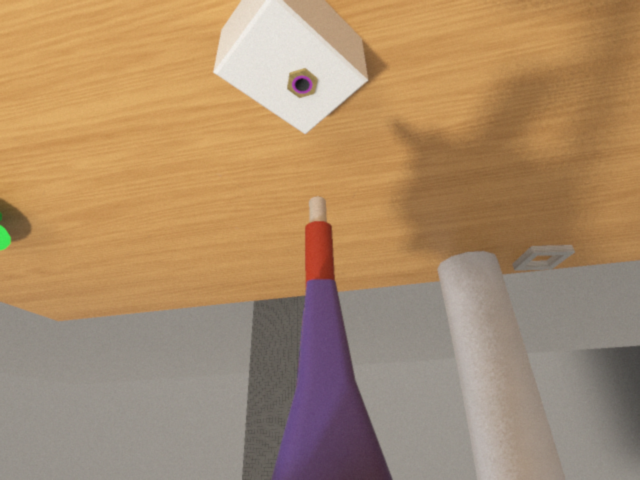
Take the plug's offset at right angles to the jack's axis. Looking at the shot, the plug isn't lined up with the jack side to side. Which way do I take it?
Left
